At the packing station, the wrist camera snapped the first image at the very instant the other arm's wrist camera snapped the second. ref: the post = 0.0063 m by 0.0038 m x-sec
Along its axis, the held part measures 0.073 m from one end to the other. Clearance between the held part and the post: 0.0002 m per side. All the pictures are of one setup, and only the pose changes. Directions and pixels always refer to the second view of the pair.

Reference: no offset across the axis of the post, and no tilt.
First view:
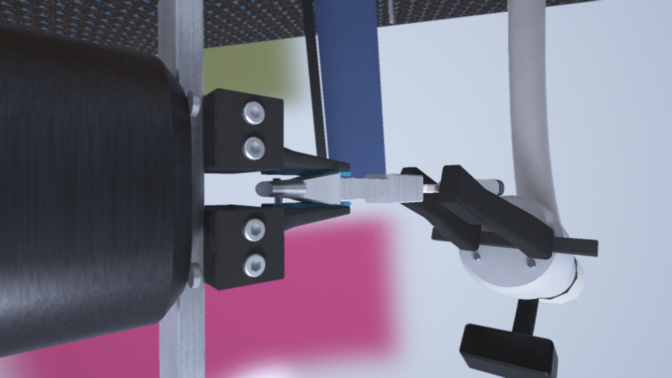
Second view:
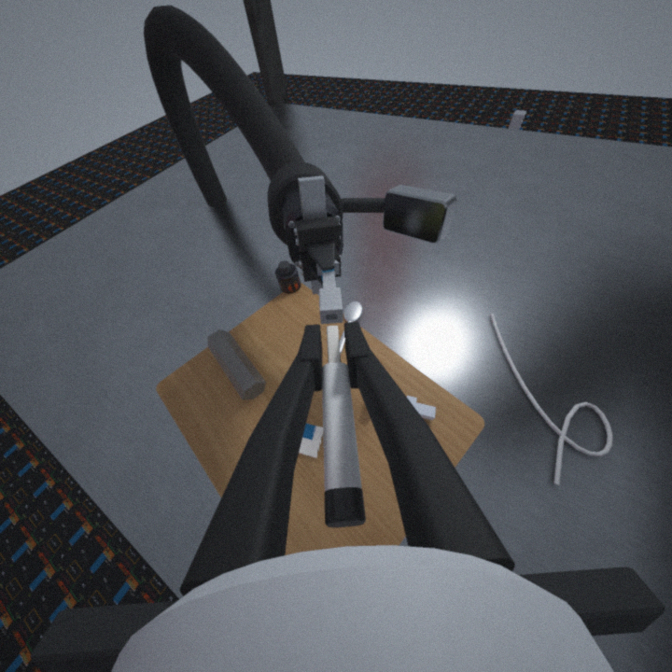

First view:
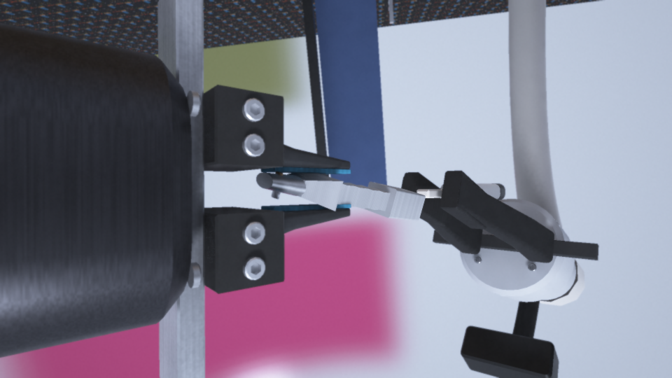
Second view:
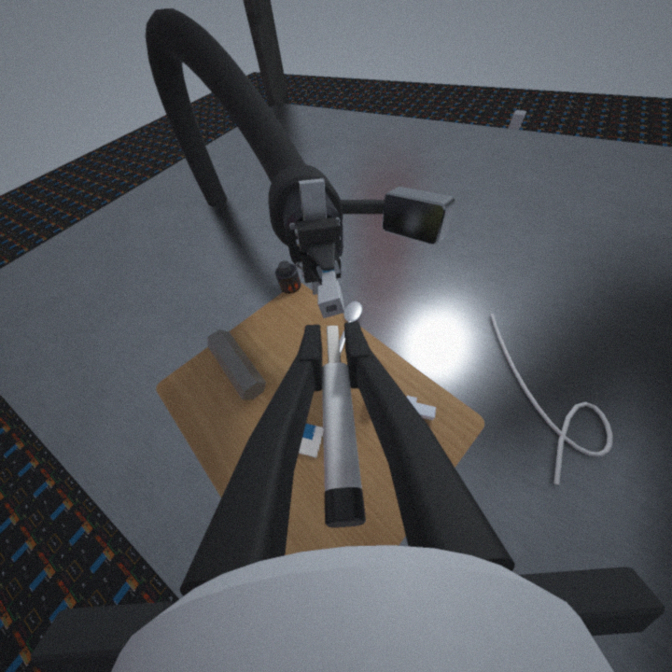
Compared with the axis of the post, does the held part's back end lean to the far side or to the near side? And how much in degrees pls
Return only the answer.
far side, 7 degrees

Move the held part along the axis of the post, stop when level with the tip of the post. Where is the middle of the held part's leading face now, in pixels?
[332, 321]

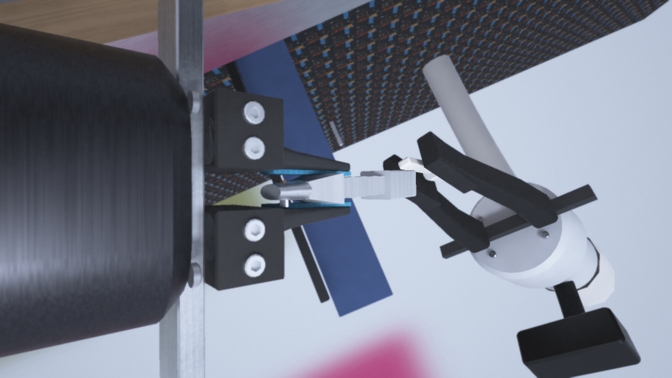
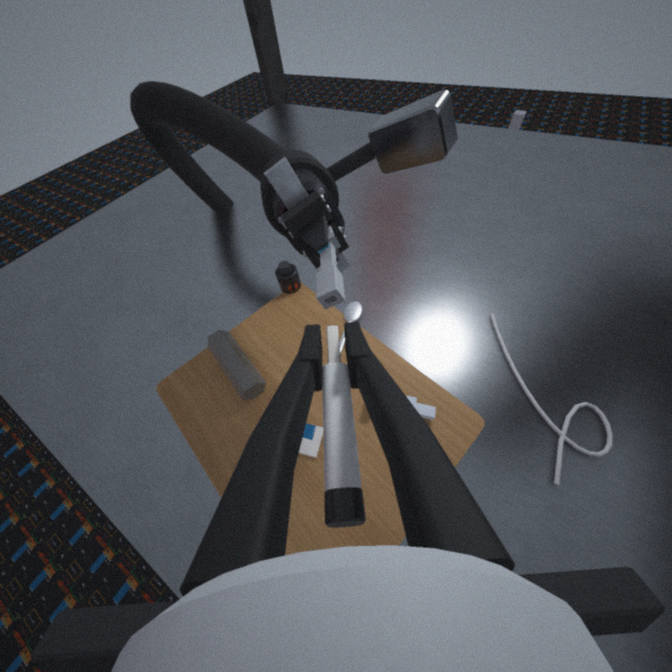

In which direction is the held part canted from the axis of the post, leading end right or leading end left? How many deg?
0 degrees

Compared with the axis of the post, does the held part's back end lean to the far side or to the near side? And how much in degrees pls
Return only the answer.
near side, 6 degrees

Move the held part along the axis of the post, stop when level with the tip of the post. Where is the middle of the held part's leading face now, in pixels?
[331, 311]

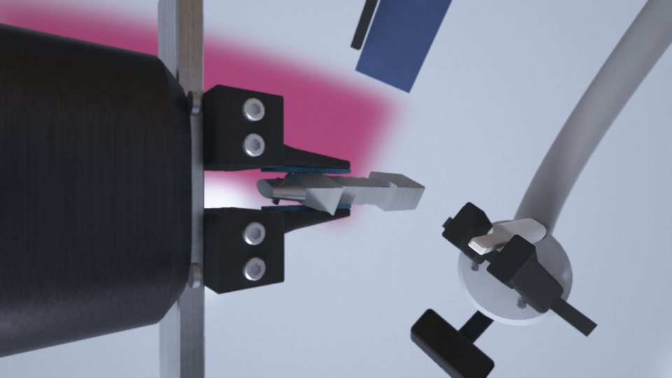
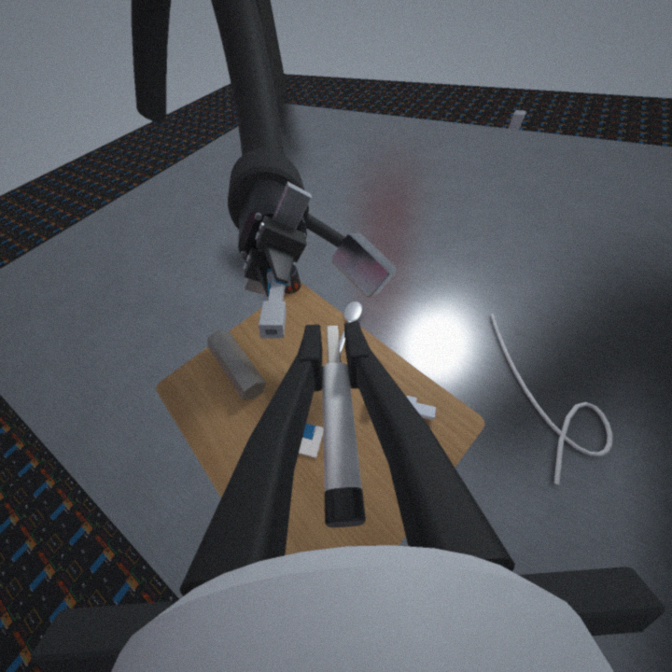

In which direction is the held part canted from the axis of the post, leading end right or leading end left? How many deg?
right, 1 degree

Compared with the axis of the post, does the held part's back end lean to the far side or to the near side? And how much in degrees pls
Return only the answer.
0 degrees

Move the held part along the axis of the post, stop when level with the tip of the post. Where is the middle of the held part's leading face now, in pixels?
[271, 332]

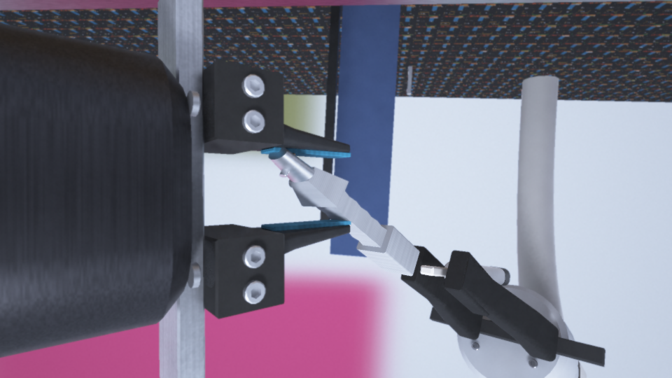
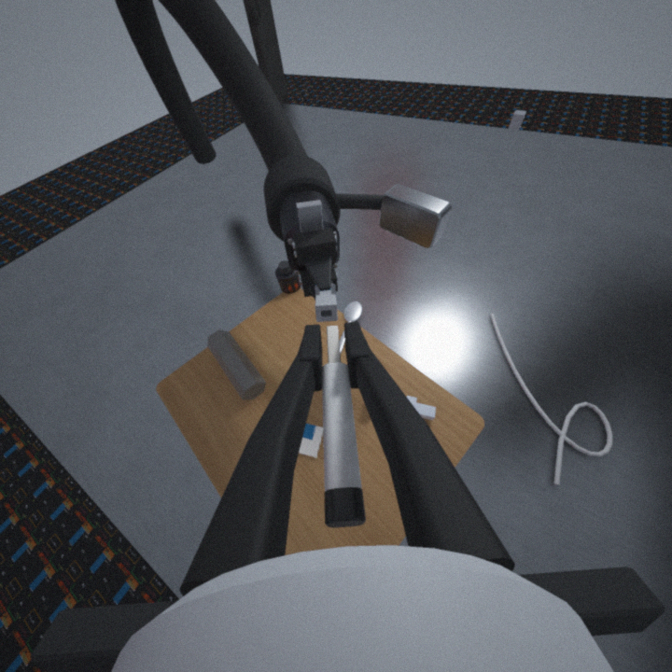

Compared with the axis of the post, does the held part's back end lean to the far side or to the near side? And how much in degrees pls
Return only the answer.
far side, 20 degrees

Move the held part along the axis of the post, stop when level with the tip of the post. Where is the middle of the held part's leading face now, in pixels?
[327, 330]

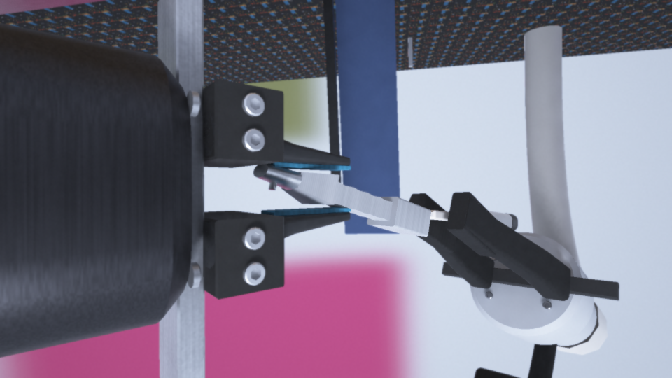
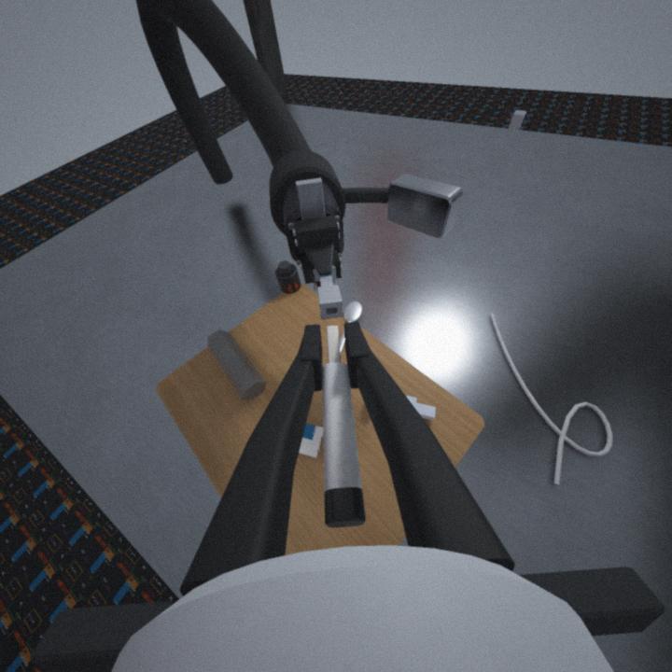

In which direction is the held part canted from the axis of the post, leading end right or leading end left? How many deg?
right, 3 degrees

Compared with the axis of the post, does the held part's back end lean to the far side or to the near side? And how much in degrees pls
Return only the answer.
far side, 9 degrees

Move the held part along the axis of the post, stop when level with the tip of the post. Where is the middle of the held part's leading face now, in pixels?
[332, 322]
